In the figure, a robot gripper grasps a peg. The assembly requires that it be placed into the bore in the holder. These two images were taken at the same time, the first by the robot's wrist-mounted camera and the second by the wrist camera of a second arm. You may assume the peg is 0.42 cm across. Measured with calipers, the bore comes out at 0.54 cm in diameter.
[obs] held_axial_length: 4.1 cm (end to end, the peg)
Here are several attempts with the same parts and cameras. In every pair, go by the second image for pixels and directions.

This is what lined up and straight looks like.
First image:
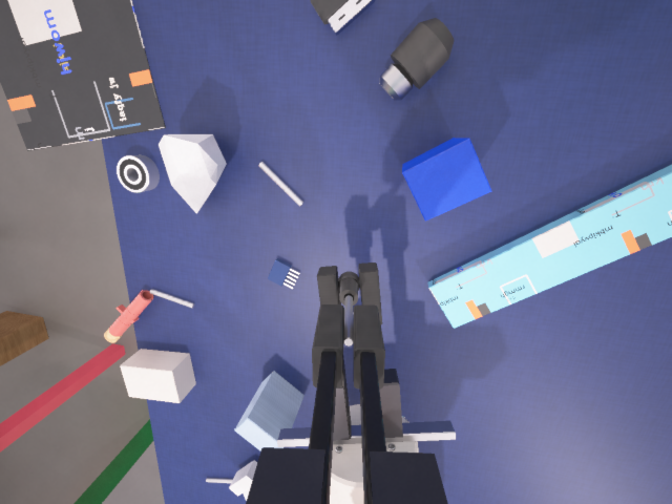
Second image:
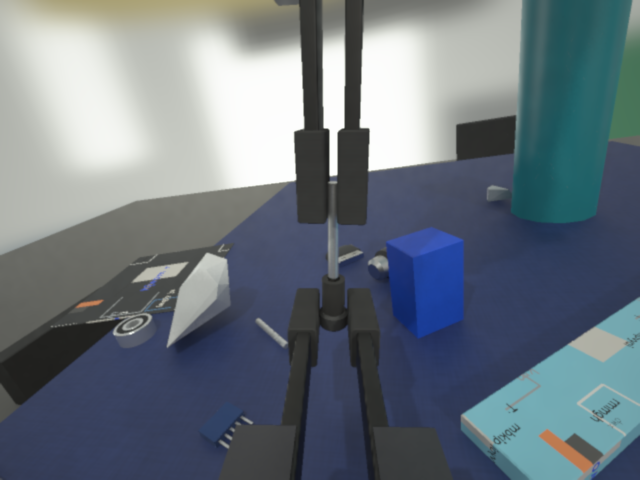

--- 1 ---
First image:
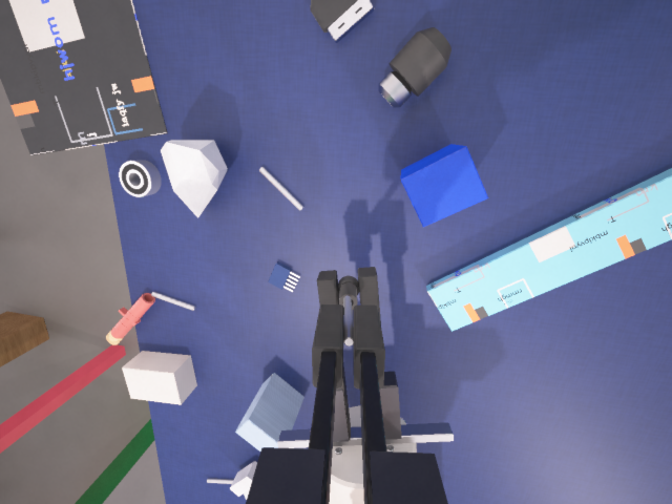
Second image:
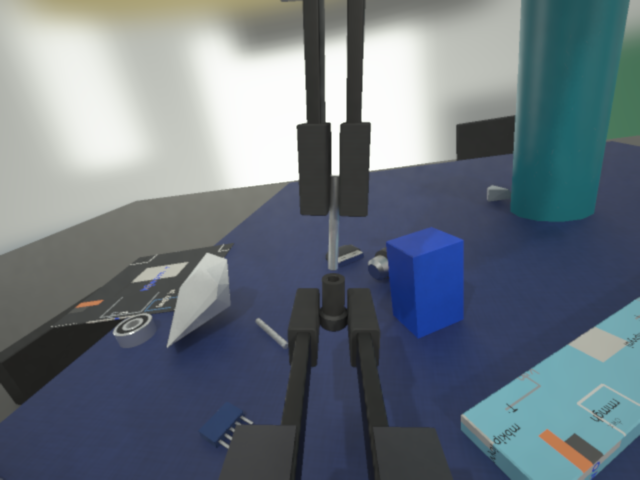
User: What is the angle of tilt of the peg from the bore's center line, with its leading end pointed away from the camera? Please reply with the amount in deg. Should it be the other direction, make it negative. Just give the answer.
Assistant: 0
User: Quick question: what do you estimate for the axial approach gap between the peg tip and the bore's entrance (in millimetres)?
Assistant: 3 mm
